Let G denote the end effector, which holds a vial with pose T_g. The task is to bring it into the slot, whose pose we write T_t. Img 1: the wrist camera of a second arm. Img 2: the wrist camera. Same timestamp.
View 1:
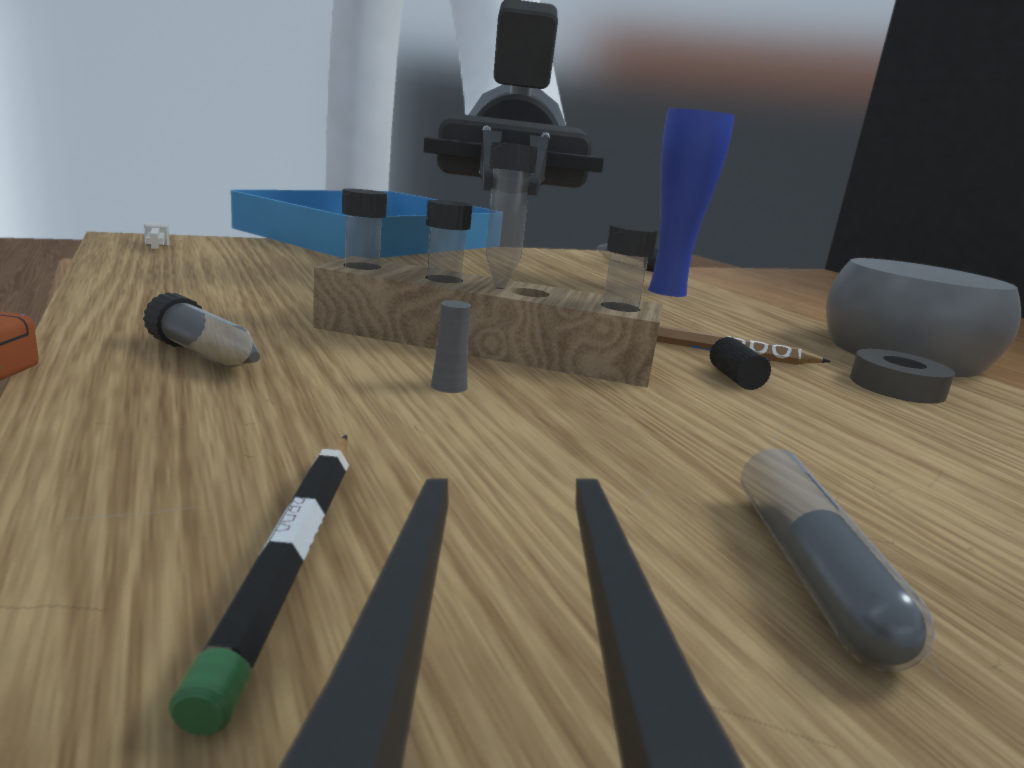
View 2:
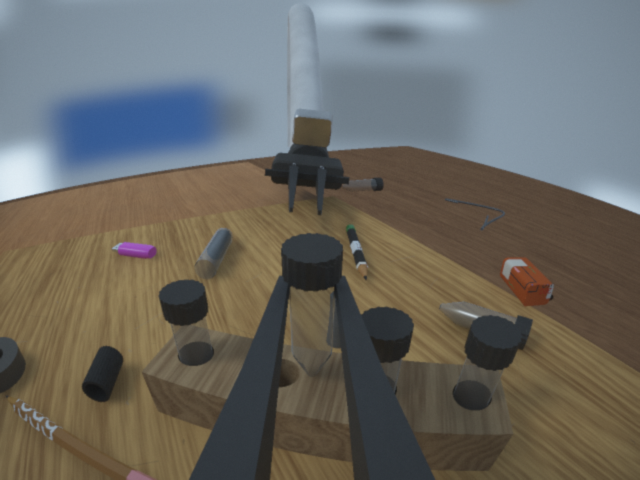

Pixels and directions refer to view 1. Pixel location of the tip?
[500, 288]
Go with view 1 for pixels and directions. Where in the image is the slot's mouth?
[530, 292]
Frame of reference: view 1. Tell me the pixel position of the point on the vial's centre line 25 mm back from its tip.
[505, 232]
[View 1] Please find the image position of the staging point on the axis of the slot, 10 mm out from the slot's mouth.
[532, 270]
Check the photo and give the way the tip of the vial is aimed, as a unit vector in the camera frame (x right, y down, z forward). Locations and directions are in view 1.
[-0.11, 0.96, 0.27]
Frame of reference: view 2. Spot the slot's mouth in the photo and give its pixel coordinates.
[279, 372]
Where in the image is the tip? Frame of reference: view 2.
[311, 373]
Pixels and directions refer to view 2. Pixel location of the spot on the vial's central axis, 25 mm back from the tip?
[311, 331]
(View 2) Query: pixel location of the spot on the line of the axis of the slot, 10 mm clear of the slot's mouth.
[278, 356]
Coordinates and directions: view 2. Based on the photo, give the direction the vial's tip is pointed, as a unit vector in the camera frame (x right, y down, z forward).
[0.00, 0.90, 0.43]
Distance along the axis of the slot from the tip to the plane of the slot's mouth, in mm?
0.3 mm
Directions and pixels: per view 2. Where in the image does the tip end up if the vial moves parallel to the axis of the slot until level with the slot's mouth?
[311, 373]
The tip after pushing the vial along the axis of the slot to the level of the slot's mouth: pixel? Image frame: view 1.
[499, 289]
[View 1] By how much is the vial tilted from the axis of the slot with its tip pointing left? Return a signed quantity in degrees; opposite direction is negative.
0
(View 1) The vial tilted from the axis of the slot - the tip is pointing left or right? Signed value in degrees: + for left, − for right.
0
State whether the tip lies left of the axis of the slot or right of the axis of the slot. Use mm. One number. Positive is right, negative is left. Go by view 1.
-13.9
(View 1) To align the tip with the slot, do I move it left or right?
Right
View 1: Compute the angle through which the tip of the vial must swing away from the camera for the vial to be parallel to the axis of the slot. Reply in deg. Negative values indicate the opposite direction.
4
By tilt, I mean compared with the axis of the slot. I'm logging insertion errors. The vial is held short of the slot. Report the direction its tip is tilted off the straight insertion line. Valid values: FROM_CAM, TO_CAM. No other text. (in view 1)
TO_CAM
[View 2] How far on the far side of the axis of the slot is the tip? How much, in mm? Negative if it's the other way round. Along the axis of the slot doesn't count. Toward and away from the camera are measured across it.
-1.5
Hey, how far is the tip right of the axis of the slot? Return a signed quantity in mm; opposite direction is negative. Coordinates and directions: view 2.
13.9
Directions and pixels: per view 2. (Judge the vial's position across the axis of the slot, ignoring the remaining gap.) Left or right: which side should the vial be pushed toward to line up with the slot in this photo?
left
